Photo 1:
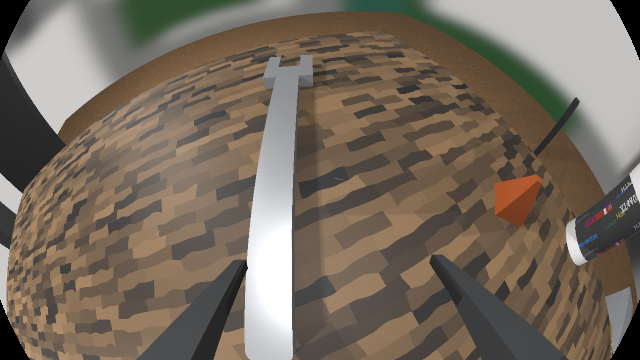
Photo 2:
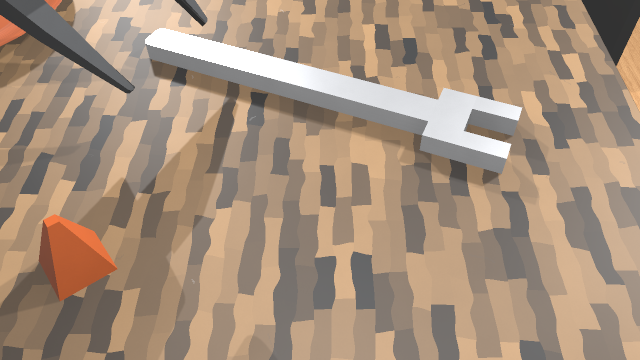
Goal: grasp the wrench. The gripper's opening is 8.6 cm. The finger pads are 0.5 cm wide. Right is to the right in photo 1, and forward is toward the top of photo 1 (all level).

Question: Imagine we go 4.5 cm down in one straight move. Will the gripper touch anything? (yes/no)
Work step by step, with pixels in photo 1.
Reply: Path of the gripper's tip: (342, 266) to (335, 277)
Height above the table: 3.3 cm to -1.2 cm
After 1.7 cm, a finger hits the wrench at (257, 273).
Answer: yes
